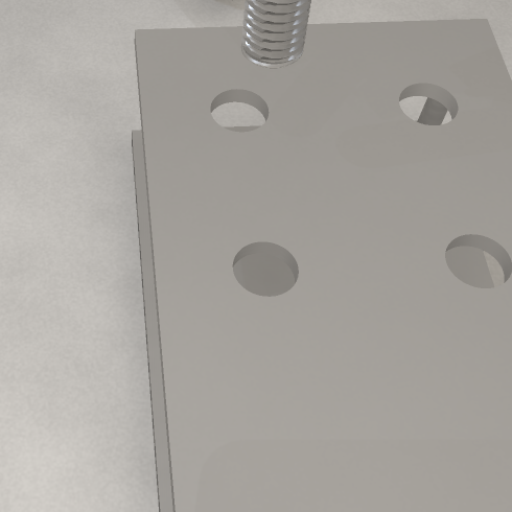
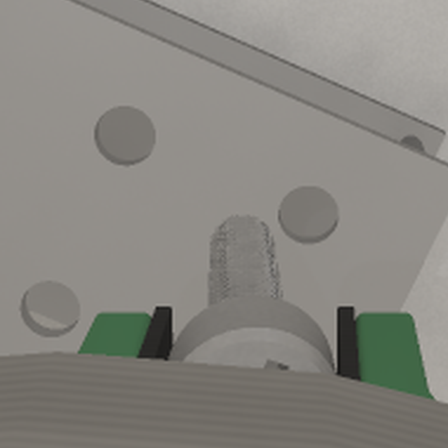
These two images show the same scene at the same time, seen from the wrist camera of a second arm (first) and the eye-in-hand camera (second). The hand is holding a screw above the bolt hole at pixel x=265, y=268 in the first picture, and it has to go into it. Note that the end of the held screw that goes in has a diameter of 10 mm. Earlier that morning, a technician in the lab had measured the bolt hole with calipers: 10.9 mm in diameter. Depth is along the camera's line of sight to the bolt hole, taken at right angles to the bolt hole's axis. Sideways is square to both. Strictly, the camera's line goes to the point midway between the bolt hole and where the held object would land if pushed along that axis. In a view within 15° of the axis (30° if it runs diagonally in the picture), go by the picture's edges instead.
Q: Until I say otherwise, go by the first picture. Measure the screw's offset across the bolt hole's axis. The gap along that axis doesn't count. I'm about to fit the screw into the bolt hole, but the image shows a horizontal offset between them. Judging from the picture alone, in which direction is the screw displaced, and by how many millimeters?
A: Left, 7.1 mm.
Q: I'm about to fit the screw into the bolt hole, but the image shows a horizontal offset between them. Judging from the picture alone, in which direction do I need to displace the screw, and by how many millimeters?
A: Right, 7.1 mm.
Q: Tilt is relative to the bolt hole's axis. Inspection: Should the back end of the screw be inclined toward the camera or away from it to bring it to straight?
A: The back end should be inclined 4.1° toward the camera.
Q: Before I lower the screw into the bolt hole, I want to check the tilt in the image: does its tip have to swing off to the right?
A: No
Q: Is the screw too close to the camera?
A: No.
